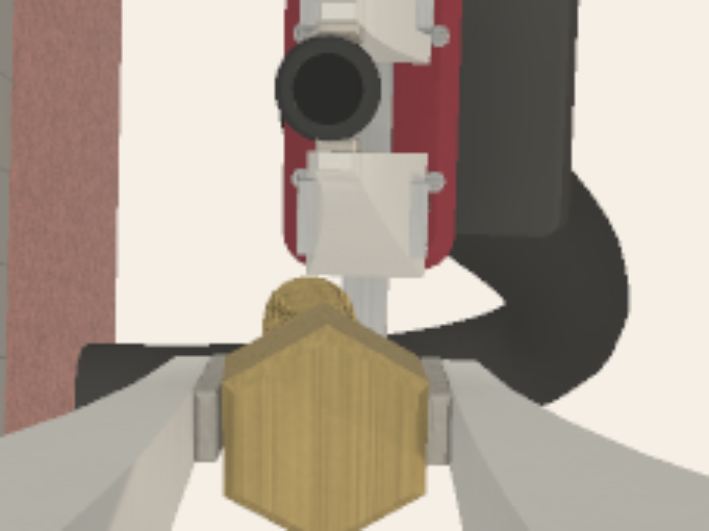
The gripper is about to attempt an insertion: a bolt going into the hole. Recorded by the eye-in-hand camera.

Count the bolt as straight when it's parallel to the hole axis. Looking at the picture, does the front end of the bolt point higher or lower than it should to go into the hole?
higher
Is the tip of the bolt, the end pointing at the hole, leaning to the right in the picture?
No
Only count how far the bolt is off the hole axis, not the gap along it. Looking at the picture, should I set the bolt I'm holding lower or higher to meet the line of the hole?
higher
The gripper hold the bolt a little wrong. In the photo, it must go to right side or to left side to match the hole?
Right side
